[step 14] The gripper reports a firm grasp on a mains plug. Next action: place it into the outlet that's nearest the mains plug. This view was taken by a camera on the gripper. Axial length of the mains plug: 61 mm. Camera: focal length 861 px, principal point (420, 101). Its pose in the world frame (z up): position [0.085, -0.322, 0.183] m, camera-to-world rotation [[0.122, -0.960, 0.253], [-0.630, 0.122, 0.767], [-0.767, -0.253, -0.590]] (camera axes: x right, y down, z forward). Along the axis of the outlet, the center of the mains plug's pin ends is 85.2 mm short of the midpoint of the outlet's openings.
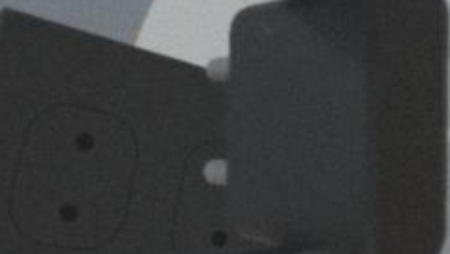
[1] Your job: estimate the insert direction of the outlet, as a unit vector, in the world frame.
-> [0.00, 1.00, 0.00]

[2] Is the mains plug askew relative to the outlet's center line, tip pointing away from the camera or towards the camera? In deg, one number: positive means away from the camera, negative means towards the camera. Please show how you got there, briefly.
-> If it were straight, the mains plug would be seen about 27° from end-on
It's seen about 24° from end-on
Its back end leans 27 - 24 = 3° towards the camera, so its tip points away from the camera
Final answer: +3

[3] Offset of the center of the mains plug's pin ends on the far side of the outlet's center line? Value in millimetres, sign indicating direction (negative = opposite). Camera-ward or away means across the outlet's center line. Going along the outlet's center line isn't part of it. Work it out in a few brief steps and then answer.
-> Tip at (214, 120), outlet at (76, 176)
Gap along the axis ≈ 85.2 mm
Pushed straight in, it lands at (69, 154)
Its miss has a component of 2.8 px towards the camera
Scale that way ≈ 3.93 px/mm
Offset = 2.8 / 3.93 = 0.7 mm
Final answer: -0.7

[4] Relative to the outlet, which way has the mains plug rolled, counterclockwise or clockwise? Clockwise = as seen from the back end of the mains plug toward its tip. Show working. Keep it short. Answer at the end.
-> Across its tip, its midline runs from (213, 182) to (216, 58)
Matched to the outlet, that would run from (200, 181) to (229, 60)
So it's rolled about 13° counterclockwise
Final answer: counterclockwise

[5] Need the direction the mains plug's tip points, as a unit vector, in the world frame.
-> [0.11, 0.99, 0.00]

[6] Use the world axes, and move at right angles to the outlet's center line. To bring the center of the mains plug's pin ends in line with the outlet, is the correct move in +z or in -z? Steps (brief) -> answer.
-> Move down in the image ≈ 6.1 mm, along [-0.92, 0.00, -0.40]
Move away from the camera ≈ 0.7 mm, along [0.40, 0.00, -0.92]
z: 6.1 × -0.4 + 0.7 × -0.92 = -3.1 mm
Final answer: -z

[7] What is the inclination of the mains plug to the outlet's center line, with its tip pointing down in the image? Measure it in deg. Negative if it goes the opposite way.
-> -6

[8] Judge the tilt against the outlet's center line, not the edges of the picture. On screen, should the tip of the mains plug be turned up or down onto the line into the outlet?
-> down

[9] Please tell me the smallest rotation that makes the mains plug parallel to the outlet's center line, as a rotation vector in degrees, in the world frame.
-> [0, 0, 7]

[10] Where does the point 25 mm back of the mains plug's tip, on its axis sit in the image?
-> (279, 121)

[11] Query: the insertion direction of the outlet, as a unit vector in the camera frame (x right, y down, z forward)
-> [-0.63, 0.12, 0.77]

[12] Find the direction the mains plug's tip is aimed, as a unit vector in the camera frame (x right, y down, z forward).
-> [-0.61, 0.01, 0.79]
